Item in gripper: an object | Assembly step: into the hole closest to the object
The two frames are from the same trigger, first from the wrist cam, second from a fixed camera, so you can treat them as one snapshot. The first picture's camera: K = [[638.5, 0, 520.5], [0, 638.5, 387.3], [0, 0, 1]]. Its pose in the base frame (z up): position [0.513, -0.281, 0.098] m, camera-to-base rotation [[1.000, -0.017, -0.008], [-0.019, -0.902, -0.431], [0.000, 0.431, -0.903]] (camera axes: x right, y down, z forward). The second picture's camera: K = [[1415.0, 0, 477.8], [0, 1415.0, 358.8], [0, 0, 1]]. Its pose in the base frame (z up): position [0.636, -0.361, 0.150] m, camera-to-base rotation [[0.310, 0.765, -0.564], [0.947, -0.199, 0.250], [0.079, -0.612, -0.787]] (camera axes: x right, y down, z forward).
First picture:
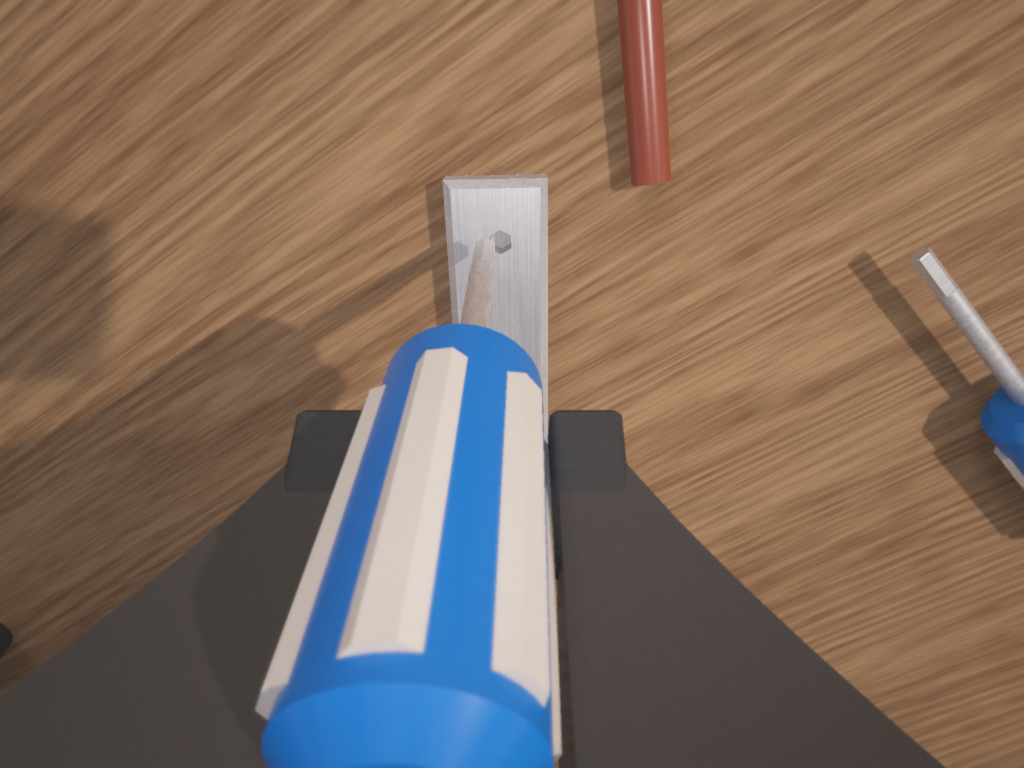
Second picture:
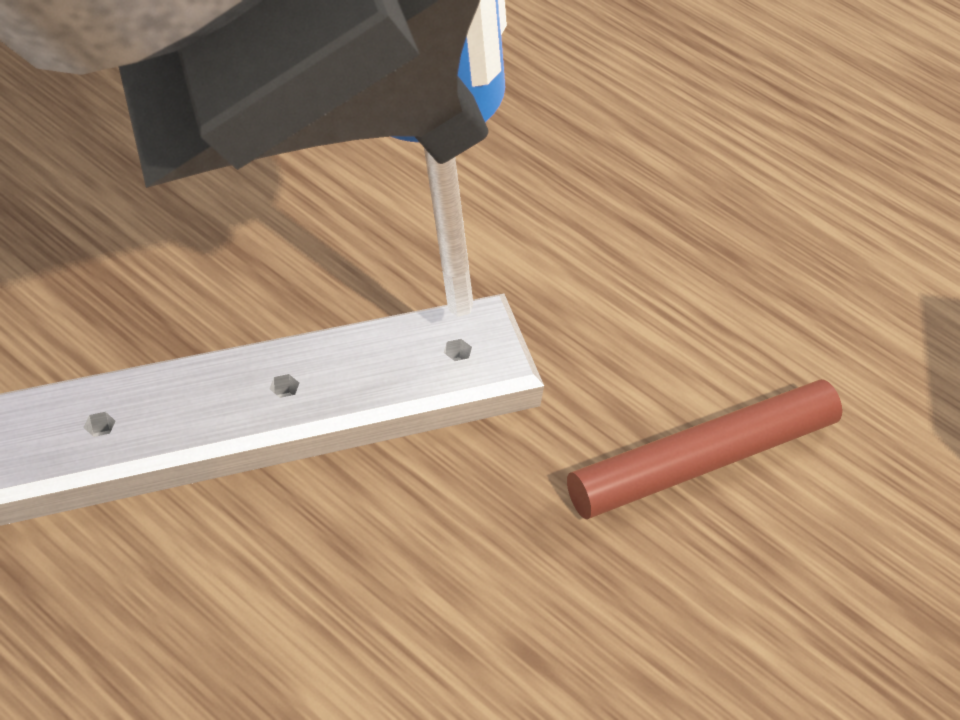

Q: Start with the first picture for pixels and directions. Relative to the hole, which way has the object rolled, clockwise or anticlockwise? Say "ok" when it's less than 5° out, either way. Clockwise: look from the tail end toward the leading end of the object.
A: ok
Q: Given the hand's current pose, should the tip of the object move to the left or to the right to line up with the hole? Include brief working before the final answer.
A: Leading end at [485, 247], hole at [500, 242]
Gap along the axis ≈ 7.2 mm
Pushed straight in, it lands at [487, 238]
Its miss has a component of 13.1 px to the left
Scale that way ≈ 5.26 px/mm
Offset = 13.1 / 5.26 = 2.5 mm
Answer: Right
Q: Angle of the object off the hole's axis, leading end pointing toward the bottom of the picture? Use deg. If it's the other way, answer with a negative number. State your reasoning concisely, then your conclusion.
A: Leading end at [485, 247]
50 mm back along its center line: [460, 414]
If it were straight, that would be at [462, 353]
The difference has a component of 63.5 px toward the bottom of the picture
At about 8.07 px/mm, that's 63.5 / 8.07 = 7.9 mm
Its tail end leans asin(7.9 / 50) = 9° that way, so its leading end points toward the top of the picture
Answer: -9
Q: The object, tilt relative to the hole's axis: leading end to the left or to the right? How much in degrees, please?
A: 1° right
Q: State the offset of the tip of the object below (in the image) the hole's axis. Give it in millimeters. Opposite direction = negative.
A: -0.7
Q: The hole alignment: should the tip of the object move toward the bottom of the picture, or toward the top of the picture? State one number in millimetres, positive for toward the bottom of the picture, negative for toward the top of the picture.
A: +0.7
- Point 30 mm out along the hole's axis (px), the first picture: [494, 287]
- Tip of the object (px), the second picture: [461, 307]
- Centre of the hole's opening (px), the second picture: [457, 349]
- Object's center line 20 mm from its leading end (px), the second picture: [449, 221]
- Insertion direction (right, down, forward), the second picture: [-0.08, 0.61, 0.79]
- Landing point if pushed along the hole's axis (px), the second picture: [457, 337]
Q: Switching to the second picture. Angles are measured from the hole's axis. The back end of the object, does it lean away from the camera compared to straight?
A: No
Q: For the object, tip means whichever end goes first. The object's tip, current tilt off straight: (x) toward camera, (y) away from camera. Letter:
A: y
